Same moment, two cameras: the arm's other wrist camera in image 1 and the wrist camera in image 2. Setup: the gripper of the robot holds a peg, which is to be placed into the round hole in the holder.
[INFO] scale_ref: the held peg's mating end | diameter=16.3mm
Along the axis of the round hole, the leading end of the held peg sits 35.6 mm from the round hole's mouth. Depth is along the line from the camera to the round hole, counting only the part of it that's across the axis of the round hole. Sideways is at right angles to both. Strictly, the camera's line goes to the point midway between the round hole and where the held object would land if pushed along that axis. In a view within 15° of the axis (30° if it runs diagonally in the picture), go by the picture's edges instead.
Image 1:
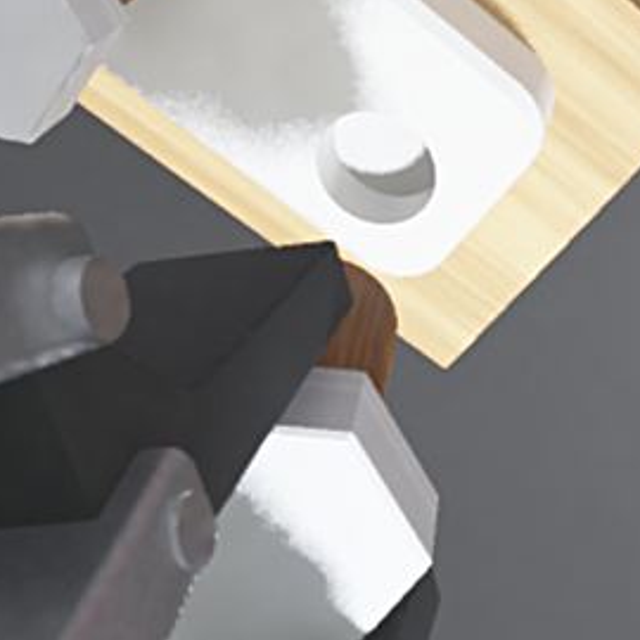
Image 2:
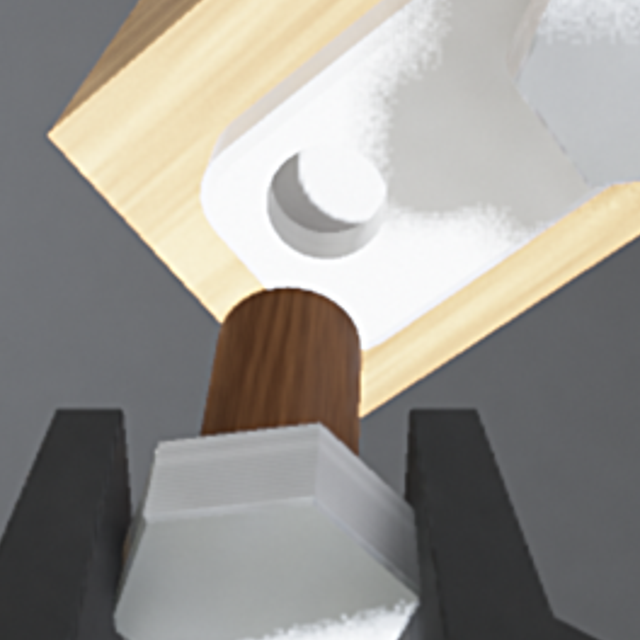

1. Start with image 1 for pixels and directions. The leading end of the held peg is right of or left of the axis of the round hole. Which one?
right
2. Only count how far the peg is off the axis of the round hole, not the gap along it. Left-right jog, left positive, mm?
3 mm
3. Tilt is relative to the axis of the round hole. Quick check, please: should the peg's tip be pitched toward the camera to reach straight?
Yes
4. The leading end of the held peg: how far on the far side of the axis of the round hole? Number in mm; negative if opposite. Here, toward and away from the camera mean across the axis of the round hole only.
0
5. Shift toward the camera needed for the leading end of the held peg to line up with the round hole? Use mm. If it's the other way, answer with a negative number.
0
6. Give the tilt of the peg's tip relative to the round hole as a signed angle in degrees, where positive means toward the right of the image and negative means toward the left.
-6°
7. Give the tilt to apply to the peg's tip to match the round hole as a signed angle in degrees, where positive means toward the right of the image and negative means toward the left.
+6°
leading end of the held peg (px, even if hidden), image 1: (324, 316)
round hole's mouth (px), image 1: (376, 170)
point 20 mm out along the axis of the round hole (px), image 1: (336, 236)
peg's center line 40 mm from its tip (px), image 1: (255, 547)
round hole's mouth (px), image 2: (325, 204)
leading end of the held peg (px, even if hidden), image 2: (290, 342)
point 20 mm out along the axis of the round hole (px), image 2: (319, 265)
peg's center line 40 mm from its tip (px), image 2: (261, 606)
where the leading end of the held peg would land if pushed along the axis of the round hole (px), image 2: (306, 219)
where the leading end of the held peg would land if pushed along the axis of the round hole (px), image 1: (398, 185)
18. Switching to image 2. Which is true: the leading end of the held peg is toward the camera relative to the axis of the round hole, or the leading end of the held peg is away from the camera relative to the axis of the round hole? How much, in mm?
away, 3 mm
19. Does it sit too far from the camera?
Yes.
